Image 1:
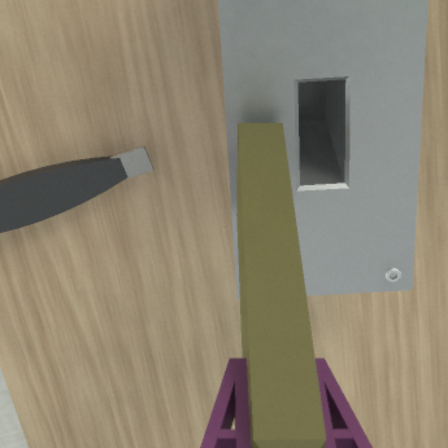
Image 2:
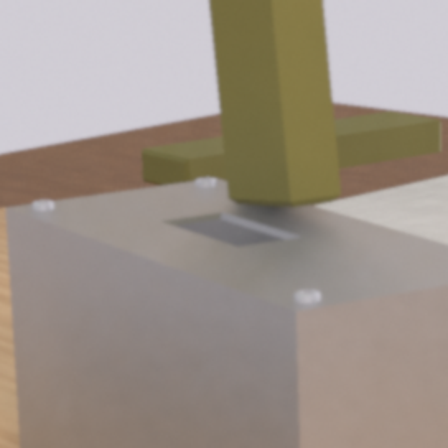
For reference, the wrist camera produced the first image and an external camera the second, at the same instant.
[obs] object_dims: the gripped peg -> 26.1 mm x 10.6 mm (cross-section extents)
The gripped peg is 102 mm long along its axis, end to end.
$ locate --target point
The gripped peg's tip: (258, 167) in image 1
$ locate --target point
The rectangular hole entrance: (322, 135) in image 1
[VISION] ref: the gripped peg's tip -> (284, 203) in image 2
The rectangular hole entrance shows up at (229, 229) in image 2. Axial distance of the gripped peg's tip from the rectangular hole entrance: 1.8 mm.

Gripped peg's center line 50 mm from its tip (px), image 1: (268, 293)
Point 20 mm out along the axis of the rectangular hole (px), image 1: (331, 166)
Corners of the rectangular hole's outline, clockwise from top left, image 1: (298, 83), (346, 80), (345, 184), (300, 187)
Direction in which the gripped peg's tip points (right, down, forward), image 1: [-0.01, -0.61, 0.80]
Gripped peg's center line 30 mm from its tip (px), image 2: (268, 43)
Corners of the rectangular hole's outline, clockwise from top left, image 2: (167, 221), (220, 213), (294, 236), (240, 245)
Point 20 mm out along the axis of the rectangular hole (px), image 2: (226, 121)
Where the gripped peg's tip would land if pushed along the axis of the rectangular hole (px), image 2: (284, 212)
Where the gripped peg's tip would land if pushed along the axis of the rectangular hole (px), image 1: (258, 165)
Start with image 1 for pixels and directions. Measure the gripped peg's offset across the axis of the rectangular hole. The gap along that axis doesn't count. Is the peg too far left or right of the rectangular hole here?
left
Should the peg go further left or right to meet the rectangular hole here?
right
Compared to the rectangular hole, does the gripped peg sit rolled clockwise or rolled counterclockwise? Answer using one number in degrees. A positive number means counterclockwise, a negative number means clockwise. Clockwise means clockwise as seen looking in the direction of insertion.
-4
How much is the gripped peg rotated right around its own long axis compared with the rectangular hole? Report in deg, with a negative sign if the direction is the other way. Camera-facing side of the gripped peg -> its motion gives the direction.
4
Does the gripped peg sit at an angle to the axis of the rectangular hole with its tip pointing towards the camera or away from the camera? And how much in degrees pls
Towards, 8 degrees
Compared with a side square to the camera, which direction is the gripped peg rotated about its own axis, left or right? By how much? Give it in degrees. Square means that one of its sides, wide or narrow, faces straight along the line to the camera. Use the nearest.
Right, 6 degrees
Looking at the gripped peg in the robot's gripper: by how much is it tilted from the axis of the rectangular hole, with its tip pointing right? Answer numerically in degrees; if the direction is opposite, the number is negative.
1
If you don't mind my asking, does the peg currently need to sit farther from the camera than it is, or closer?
closer
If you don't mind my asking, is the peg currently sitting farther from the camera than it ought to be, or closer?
farther
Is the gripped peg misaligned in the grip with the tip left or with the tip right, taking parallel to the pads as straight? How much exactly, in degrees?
0 degrees
